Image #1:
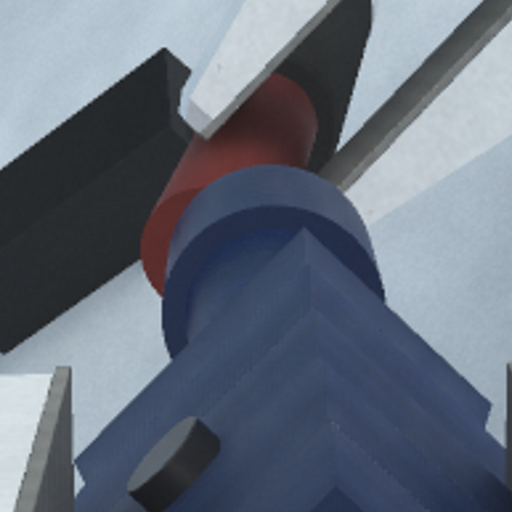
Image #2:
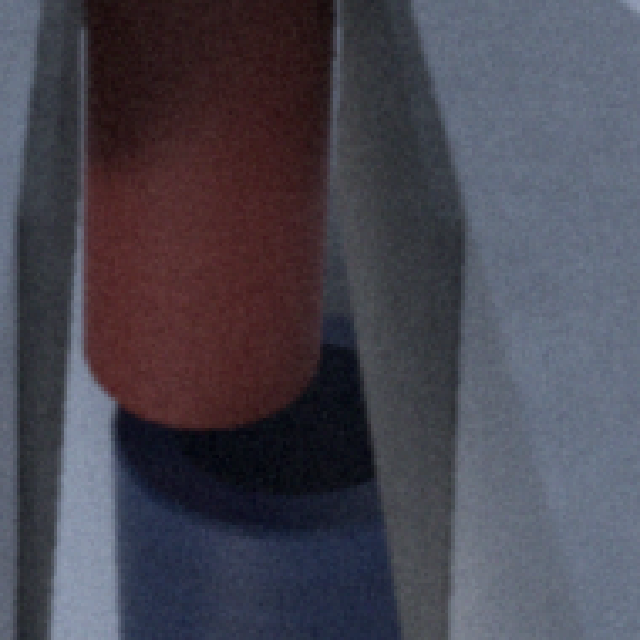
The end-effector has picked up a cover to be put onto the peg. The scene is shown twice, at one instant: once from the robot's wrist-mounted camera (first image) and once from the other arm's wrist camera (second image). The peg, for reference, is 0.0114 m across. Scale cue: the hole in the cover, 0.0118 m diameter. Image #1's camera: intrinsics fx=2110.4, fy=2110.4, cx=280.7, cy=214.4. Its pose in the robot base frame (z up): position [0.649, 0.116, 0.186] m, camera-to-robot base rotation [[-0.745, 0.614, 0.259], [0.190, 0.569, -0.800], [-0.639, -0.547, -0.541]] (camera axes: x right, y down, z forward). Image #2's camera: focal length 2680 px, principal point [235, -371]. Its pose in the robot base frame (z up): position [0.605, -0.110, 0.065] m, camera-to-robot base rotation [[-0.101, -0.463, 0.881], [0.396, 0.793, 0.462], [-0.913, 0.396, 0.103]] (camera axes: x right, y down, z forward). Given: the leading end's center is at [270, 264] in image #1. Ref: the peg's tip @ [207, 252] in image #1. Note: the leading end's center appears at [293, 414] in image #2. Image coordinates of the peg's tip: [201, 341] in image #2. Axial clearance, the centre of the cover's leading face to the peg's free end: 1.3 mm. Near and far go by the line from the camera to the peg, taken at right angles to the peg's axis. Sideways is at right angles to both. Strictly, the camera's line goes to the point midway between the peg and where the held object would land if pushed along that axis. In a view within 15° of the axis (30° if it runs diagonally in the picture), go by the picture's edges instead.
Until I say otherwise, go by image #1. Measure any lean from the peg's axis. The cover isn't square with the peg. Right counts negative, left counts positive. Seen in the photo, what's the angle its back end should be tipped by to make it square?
5°
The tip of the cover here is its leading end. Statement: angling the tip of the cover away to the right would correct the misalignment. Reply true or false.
true
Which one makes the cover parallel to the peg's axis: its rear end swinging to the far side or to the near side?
Far side
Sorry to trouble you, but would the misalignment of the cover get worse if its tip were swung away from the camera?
Yes
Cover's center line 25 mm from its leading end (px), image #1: [276, 349]
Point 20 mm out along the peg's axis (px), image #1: [172, 333]
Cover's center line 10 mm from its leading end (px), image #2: [295, 589]
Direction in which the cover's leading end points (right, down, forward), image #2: [-0.01, -0.94, -0.34]
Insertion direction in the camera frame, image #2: [0.03, -0.89, -0.46]
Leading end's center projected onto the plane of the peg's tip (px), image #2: [294, 394]
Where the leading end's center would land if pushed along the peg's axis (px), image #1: [272, 260]
